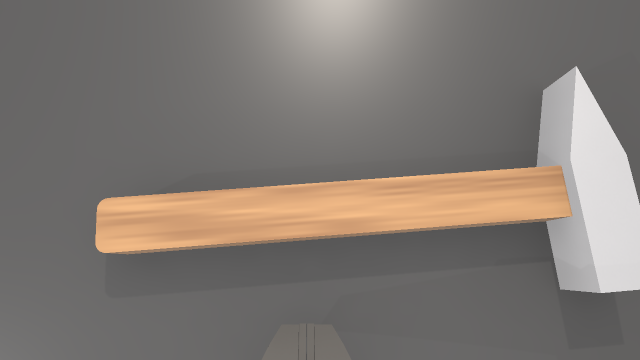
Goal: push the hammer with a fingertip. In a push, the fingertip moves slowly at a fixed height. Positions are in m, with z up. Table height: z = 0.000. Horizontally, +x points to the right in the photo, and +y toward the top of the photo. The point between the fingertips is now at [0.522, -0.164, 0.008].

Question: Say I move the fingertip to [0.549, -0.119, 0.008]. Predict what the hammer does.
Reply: It slides, and turns clockwise by about 10° (seen from above).

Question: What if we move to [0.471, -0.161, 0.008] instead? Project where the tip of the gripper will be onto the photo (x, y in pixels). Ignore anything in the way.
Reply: [154, 323]

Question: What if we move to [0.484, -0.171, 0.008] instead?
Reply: [191, 358]

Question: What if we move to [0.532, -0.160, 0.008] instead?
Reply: [336, 321]

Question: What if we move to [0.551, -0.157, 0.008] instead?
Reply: [392, 310]
